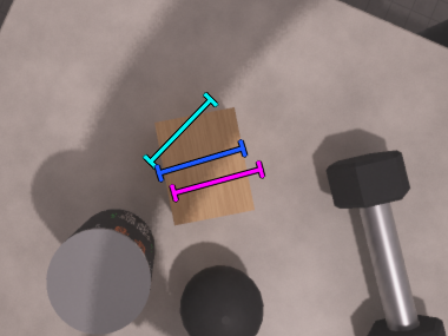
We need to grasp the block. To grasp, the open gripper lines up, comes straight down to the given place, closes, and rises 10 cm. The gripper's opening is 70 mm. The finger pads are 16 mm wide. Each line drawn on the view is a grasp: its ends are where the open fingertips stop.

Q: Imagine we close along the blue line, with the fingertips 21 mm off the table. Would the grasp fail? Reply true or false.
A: false
